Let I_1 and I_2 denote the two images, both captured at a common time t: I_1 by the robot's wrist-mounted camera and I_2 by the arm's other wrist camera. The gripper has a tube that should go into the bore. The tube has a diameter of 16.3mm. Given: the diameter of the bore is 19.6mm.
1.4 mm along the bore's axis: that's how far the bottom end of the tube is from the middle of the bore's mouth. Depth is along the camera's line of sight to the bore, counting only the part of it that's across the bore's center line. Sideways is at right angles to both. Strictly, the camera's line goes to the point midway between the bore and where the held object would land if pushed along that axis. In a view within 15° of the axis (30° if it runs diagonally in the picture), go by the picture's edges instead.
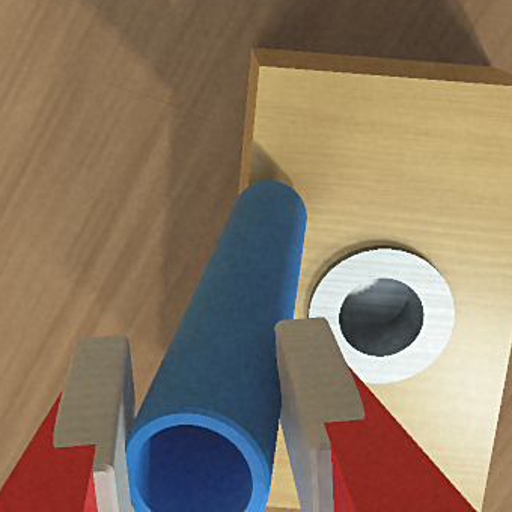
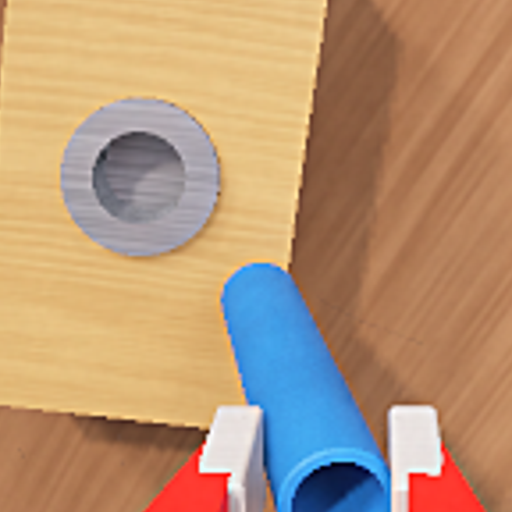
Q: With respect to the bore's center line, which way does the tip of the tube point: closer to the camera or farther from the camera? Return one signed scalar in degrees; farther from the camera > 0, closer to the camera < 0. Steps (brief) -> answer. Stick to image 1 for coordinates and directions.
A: Tip at (269, 216)
50 mm back along its center line: (241, 312)
If it were straight, that would be at (290, 316)
The difference has a component of 18.2 px closer to the camera
At about 5.91 px/mm, that's 18.2 / 5.91 = 3.1 mm
Its tail end leans asin(3.1 / 50) = 4° that way, so its tip points farther from the camera
Answer: 4
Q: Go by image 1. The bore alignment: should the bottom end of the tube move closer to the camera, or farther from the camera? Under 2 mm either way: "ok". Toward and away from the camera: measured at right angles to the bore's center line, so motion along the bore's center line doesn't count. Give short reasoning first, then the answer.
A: Image 1: tip at (269, 216), bore at (381, 317)
Image 2: tip at (259, 299), bore at (138, 178)
Let g be the gap along the axis, d the offset away from image 1's camera, and s the offset to the right in image 1
s ≈ -15.8 mm
In image 1 it looks -29.1 mm out along the axis: 0.47 g + 0.88 d + 0.08 s = -29.1
In image 2 it looks 2.5 mm out along the axis: 0.23 g - 0.48 d + 0.85 s = 2.5
Solving: g = 1.5 mm, d = -32.5 mm
Answer: farther
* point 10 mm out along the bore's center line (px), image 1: (391, 338)
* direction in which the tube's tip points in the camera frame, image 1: [0.17, -0.21, 0.96]
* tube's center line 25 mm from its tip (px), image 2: (274, 338)
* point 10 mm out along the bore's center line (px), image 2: (131, 186)
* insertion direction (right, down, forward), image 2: [-0.05, -0.46, 0.89]
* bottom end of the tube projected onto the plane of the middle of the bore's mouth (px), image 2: (260, 297)
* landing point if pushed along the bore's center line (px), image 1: (269, 214)
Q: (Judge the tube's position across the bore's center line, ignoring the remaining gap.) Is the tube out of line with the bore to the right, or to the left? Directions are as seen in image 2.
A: right
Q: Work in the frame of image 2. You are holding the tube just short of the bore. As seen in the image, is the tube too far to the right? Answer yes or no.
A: Yes
